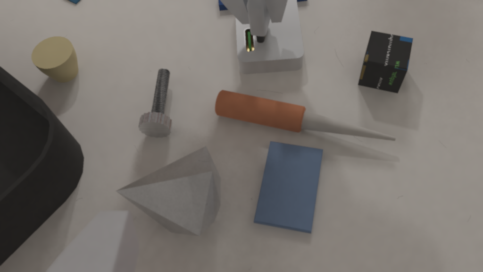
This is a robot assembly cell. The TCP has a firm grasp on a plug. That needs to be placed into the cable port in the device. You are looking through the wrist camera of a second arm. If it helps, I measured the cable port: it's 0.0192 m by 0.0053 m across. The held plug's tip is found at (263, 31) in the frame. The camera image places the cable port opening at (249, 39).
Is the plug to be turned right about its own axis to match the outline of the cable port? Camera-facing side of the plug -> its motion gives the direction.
Yes
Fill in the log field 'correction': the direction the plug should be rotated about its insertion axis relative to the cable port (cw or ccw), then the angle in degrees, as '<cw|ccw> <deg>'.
ccw 15.8
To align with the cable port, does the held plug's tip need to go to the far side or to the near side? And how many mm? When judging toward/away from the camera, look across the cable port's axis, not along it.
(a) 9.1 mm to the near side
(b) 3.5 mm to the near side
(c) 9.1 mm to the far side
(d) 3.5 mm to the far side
b
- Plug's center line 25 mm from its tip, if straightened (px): (261, 2)
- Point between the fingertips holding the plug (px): (264, 16)
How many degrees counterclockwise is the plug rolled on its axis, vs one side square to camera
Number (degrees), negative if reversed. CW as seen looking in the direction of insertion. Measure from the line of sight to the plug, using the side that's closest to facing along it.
-16.9
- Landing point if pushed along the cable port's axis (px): (263, 34)
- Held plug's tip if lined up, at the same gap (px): (249, 37)
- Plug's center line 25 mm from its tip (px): (259, 3)
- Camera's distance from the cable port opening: 28.8 cm
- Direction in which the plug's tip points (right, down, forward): [0.12, 0.48, 0.87]
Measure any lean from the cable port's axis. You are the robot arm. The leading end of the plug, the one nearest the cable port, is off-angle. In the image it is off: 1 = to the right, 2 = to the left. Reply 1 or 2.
1
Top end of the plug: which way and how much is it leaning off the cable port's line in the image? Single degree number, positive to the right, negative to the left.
-2.9°
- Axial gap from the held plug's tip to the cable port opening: 2.5 mm
